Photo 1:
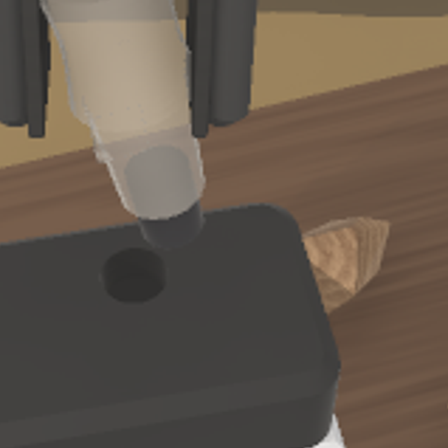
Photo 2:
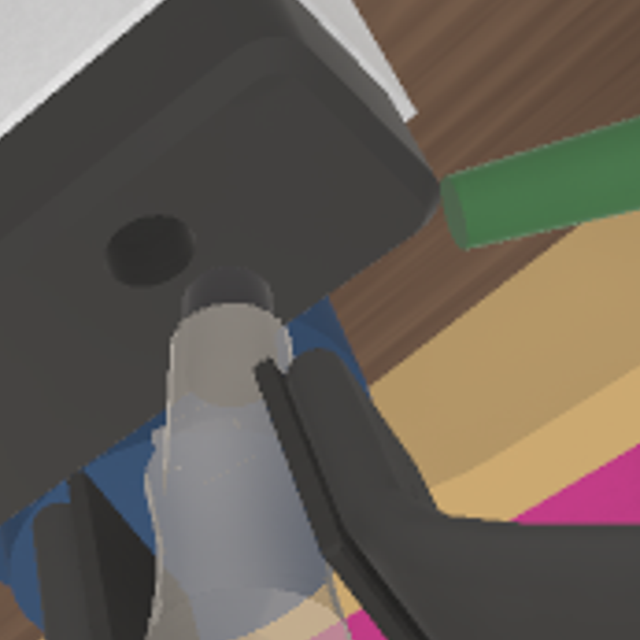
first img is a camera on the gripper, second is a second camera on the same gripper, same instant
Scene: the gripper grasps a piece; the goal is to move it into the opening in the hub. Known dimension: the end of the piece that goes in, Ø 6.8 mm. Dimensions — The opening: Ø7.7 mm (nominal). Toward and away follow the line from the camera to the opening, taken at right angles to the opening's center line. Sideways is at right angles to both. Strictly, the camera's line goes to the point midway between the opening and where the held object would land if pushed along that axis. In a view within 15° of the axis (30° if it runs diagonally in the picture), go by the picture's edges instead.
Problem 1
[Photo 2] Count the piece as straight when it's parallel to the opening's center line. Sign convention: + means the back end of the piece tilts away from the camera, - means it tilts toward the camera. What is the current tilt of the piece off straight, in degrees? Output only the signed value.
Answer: -4.6
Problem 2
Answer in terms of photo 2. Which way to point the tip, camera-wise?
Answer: Toward the camera.
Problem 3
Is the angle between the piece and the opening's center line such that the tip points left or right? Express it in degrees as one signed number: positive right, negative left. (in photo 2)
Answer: 11.2
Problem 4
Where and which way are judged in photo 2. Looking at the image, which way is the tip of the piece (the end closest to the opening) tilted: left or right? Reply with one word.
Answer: right
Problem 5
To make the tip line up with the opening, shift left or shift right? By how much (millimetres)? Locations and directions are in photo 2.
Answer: Left, 5 mm
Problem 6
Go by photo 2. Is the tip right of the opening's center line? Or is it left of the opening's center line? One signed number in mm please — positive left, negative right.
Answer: -5
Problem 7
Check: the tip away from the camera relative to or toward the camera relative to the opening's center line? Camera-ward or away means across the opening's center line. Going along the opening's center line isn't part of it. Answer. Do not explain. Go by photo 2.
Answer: Toward
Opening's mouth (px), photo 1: (134,275)
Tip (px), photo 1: (173,226)
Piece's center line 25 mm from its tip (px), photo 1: (121,43)
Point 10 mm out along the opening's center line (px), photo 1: (129,221)
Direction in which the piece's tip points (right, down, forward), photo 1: [0.22, 0.71, 0.67]
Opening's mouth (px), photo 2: (149,251)
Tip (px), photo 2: (227,297)
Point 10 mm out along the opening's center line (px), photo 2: (177,332)
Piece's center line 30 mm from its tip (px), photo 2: (244,599)
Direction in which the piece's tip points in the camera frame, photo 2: [0.11, -0.69, 0.72]
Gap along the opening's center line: 9 mm
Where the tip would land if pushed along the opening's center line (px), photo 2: (199,225)
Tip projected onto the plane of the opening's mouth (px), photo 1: (175,275)
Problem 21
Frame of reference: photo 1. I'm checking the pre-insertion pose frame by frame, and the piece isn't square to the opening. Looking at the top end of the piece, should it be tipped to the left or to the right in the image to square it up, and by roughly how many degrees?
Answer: To the right, about 9.5°
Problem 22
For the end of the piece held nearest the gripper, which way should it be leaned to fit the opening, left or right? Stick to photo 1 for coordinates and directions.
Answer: right
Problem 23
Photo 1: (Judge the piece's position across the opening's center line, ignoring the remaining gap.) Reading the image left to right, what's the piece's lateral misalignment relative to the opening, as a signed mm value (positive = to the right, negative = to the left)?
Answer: +5 mm
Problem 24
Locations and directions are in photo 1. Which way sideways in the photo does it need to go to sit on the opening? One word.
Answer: left
